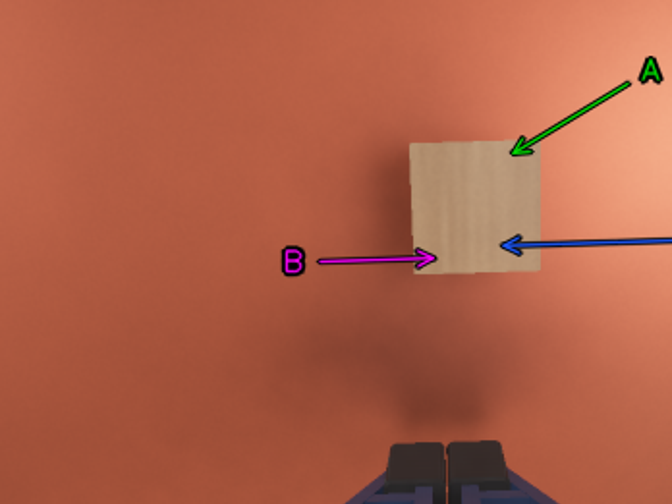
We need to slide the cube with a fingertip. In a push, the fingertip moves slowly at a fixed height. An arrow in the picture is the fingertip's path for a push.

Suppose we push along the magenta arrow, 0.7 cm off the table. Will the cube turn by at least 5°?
Yes
